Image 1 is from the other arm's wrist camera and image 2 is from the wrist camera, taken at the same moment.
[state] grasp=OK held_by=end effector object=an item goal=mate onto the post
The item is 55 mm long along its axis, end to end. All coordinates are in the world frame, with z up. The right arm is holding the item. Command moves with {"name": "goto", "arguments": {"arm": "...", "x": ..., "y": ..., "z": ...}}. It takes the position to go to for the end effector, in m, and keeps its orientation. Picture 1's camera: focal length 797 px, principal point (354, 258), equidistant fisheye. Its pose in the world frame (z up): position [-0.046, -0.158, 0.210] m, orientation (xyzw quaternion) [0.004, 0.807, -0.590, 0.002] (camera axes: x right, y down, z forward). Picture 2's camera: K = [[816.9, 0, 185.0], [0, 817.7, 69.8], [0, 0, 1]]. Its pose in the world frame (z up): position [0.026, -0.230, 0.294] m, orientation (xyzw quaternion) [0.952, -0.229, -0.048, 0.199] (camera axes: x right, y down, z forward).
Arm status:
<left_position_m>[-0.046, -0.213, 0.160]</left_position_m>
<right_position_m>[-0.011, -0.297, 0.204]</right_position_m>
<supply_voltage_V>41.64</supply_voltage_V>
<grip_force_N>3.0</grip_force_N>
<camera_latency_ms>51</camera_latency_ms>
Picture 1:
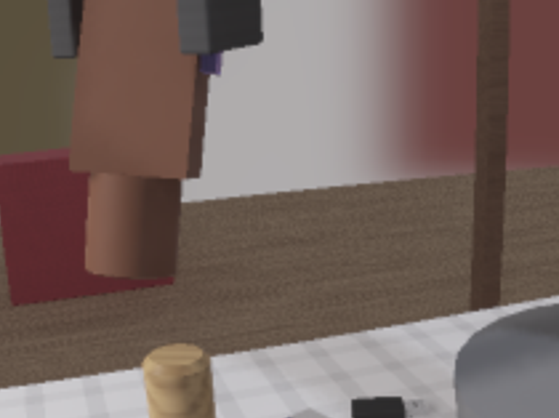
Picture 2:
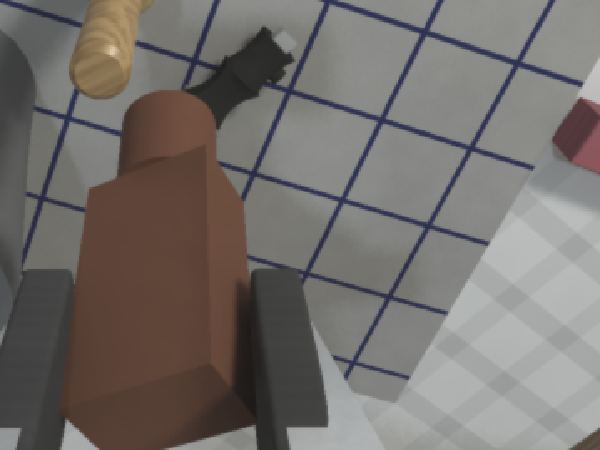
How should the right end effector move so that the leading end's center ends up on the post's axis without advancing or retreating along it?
{"name": "goto", "arguments": {"arm": "right", "x": -0.021, "y": -0.287, "z": 0.204}}
